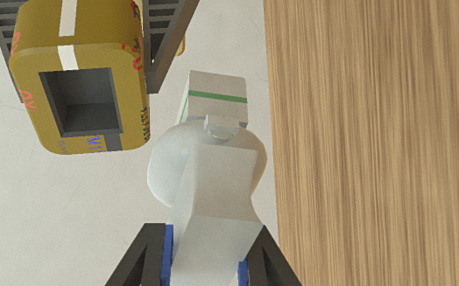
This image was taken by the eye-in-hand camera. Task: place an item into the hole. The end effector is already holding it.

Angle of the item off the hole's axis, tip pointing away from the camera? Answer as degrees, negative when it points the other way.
+5
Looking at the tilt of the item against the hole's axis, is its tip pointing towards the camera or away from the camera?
away
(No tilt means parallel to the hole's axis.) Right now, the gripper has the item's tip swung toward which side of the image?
Right
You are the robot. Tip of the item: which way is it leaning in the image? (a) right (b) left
a
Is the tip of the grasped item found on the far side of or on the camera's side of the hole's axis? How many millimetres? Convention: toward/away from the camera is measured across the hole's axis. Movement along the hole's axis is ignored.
7.6 mm to the camera's side
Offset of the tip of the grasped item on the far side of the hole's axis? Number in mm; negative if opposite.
-7.6
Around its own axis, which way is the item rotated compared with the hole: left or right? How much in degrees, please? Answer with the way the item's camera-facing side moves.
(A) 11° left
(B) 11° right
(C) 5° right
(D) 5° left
B
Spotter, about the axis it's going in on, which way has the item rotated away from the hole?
Clockwise
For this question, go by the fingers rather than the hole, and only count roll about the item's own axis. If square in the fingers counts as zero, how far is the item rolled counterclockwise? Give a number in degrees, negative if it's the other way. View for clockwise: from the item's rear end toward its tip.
-11
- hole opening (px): [84, 105]
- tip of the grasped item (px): [206, 106]
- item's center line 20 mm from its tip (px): [205, 183]
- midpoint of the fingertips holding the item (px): [204, 233]
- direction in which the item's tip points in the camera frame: [0.02, -0.69, 0.73]
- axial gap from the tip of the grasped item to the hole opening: 6.9 mm
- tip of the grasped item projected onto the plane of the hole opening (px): [203, 82]
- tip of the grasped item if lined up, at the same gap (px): [82, 129]
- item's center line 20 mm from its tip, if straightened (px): [215, 187]
